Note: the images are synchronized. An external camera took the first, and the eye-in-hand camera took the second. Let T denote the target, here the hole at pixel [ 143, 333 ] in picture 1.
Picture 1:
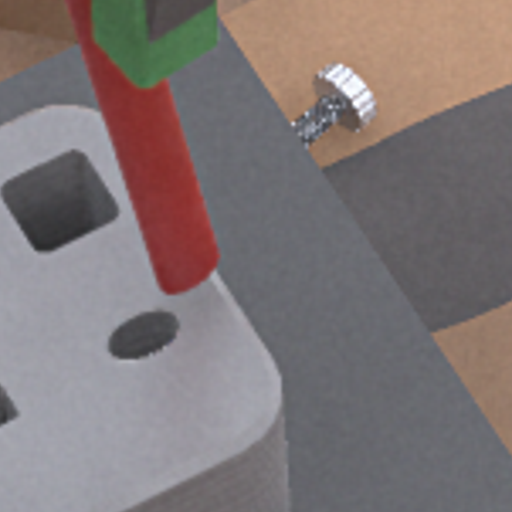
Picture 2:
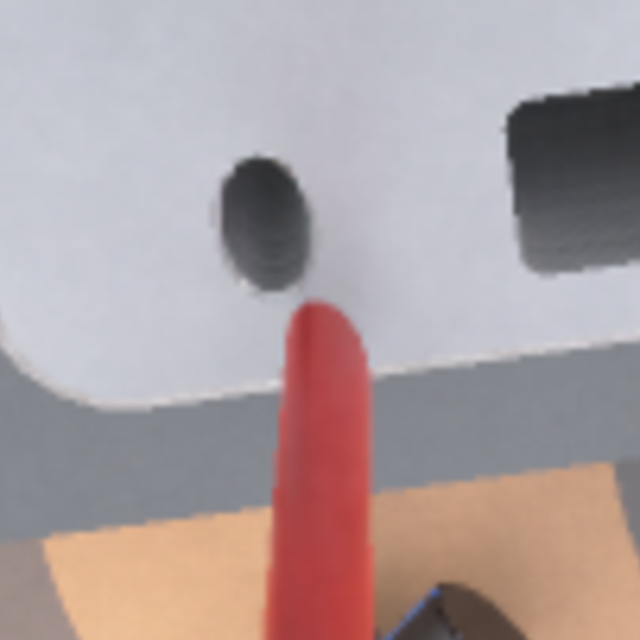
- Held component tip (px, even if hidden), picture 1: (189, 271)
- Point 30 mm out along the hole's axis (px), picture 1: (125, 189)
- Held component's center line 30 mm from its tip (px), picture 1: (147, 138)
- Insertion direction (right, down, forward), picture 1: [0.07, 0.44, 0.90]
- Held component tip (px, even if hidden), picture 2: (328, 360)
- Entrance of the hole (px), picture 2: (266, 228)
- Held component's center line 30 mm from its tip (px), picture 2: (321, 566)
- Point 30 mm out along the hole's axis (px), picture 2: (255, 467)
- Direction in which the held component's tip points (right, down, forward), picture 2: [0.01, -0.47, 0.88]
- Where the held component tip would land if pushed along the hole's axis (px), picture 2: (328, 336)
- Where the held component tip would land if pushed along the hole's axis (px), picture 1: (190, 287)
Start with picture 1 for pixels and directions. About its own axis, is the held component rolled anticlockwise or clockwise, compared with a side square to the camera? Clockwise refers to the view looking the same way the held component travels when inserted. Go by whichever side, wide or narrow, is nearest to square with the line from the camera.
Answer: Anticlockwise
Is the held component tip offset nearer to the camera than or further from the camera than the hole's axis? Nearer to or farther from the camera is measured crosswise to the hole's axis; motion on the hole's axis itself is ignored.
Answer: Further
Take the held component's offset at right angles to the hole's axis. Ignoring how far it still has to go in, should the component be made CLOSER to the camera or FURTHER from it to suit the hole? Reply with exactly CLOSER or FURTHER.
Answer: CLOSER
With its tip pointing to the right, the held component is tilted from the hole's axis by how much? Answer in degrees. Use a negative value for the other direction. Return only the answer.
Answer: 6
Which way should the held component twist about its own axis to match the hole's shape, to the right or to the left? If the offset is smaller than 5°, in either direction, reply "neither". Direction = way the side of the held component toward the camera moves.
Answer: Left
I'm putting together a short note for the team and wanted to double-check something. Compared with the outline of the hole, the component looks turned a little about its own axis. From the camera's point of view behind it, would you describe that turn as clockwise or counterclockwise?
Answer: Counterclockwise
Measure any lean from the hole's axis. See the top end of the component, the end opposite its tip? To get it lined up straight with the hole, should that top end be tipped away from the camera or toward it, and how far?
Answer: Away from the camera, 2 degrees.
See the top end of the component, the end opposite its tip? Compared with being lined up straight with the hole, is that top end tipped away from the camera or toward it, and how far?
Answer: Toward the camera, 2 degrees.
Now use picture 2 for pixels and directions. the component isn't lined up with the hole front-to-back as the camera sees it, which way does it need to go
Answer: forward, toward the camera
